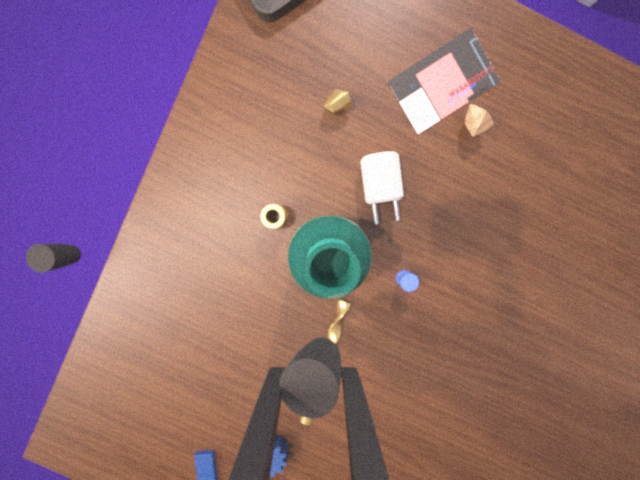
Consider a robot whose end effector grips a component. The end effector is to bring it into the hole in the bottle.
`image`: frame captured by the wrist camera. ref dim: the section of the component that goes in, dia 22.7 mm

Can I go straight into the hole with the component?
Not yet. Swing the component's tail end 10° right and 2° away from the camera, pivoting on its leading end. Shift the component 7.7 mm right and 41.2 mm towards the camera. Then push it straight in.
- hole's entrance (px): (332, 271)
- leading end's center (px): (322, 354)
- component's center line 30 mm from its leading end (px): (309, 386)
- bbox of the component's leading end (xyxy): [305, 337, 340, 371]
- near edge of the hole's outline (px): (331, 248)
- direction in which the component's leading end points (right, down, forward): [0.18, -0.06, 0.98]
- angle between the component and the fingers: 16°
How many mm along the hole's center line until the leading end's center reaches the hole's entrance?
Hard to tell from nearly end-on: about 0 to 11 mm. A look from the side would help.
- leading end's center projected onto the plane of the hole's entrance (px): (322, 352)
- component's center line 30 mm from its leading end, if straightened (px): (323, 388)
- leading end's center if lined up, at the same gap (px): (332, 272)
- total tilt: 11°
